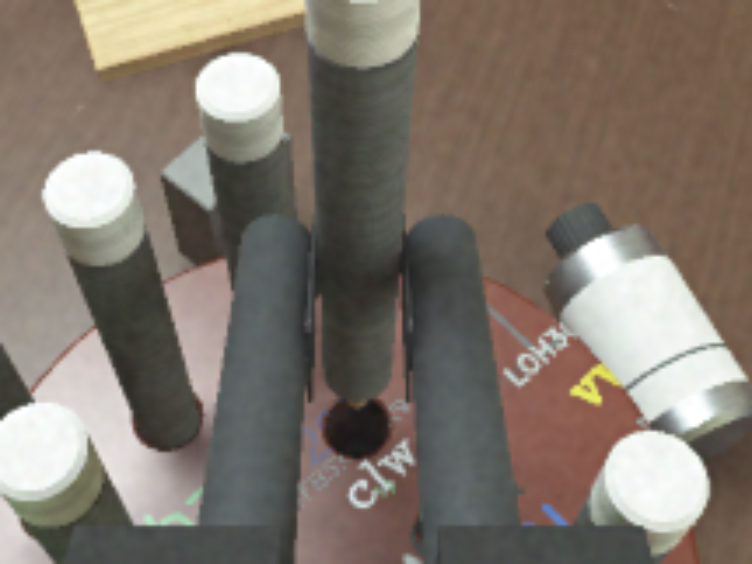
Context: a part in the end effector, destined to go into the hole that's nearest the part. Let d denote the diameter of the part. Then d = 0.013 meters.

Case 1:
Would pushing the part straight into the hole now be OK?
Yes. It's lined up and straight, so slide it straight in.

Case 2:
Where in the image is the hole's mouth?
[356, 425]

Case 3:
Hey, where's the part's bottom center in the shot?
[357, 407]

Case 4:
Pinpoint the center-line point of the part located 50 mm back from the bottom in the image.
[358, 295]

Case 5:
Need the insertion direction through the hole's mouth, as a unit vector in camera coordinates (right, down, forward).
[-0.01, 0.54, 0.84]

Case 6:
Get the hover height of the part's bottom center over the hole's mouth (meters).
0.0100 m

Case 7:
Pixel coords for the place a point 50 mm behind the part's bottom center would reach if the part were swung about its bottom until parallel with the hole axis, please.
[358, 292]

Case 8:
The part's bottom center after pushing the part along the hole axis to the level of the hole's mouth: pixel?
[356, 426]
